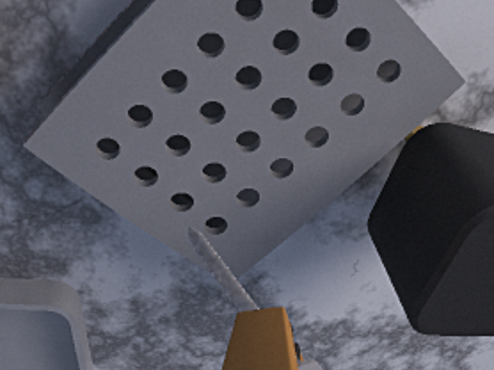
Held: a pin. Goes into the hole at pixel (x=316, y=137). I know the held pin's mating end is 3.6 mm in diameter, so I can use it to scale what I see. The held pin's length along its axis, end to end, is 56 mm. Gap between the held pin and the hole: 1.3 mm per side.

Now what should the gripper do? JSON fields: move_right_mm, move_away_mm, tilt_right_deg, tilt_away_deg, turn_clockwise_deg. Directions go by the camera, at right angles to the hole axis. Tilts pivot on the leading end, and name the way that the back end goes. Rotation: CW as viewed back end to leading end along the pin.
{"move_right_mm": 35.3, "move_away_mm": -10.2, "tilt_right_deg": -18, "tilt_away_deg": 5, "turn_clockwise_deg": 0}
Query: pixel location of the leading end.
(189, 227)
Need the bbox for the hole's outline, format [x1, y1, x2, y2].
[304, 126, 328, 147]
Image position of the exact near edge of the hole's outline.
(315, 126)
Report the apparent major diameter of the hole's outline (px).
25
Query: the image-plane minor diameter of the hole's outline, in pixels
20
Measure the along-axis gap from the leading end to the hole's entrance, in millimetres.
10.7
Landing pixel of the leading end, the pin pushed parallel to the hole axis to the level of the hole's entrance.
(187, 201)
